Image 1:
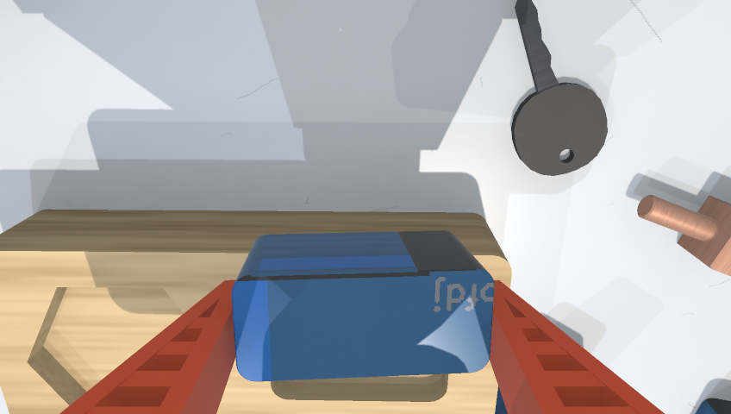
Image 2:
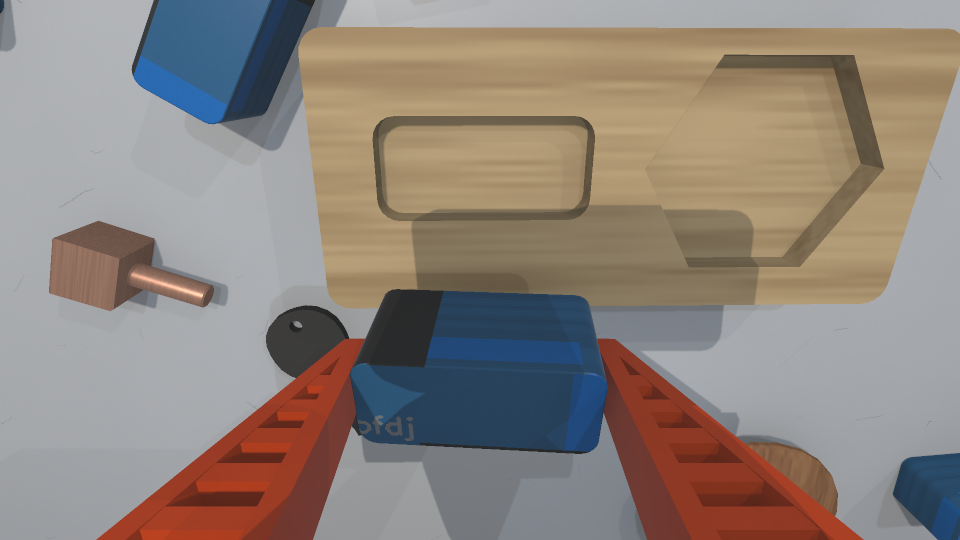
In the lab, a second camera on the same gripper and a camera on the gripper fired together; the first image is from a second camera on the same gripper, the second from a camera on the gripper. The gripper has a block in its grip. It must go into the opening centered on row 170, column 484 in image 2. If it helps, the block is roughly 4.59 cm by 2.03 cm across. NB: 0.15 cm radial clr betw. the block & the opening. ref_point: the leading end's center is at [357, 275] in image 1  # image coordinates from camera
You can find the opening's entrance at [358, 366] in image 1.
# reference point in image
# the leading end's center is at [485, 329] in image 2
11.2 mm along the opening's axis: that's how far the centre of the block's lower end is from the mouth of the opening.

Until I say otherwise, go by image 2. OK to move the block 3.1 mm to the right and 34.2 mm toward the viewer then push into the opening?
Not yet. Swing the block's tail end 6° to the right and 8° toward the viewer, pivoting on its leading end. Then make that move, and guide it straight in.
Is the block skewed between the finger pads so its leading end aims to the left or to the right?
Right
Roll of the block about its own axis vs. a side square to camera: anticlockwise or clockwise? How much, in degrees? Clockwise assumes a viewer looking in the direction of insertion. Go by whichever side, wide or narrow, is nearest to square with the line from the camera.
Anticlockwise, 5°
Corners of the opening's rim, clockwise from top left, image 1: [266, 329], [451, 331], [446, 402], [271, 399]
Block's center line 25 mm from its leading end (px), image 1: [365, 325]
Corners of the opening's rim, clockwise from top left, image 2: [370, 116], [596, 115], [588, 219], [378, 221]
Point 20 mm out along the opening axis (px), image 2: [487, 188]
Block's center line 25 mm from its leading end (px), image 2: [477, 409]
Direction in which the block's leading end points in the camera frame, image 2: [0.07, -0.49, 0.87]
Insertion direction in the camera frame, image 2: [-0.02, -0.36, 0.93]
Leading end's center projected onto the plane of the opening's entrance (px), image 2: [483, 307]
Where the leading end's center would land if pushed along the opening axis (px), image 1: [358, 253]
